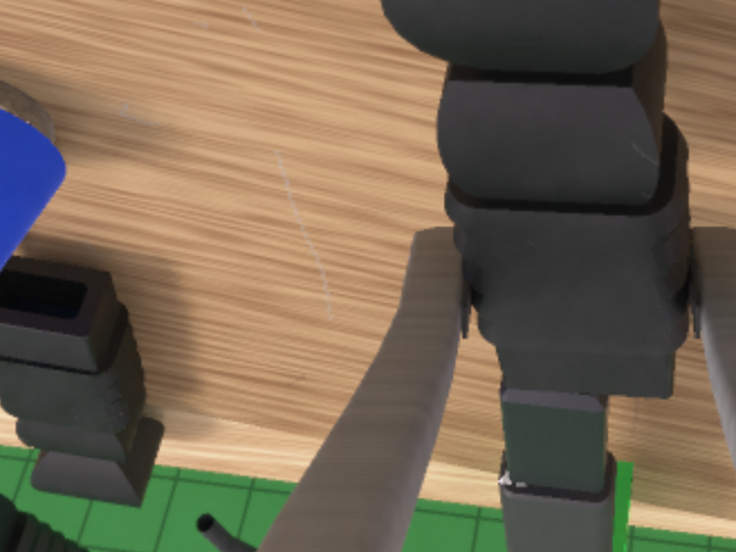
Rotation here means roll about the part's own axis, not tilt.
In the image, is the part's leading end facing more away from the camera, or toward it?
away

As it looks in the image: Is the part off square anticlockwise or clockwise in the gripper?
clockwise

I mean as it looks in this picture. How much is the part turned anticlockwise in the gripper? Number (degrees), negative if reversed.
-6

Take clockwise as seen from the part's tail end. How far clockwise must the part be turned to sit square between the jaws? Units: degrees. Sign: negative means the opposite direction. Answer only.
-6
